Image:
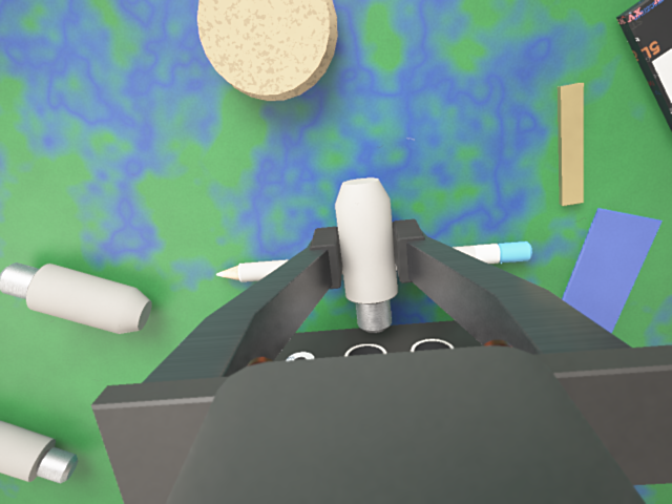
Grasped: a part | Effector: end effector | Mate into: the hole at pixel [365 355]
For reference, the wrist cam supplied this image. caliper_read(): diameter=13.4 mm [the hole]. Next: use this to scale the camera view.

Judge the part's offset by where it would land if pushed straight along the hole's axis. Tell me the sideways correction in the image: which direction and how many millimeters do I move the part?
Left, 4 mm

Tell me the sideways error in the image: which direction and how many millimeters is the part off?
Right, 4 mm

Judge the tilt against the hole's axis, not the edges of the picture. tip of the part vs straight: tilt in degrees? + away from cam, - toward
-2°

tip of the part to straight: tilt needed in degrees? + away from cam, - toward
+2°

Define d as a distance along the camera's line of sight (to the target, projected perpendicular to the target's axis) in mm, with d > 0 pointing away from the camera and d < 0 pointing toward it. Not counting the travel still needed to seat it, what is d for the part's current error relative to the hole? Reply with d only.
9

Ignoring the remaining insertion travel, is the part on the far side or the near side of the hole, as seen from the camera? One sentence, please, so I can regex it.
It is on the far side.
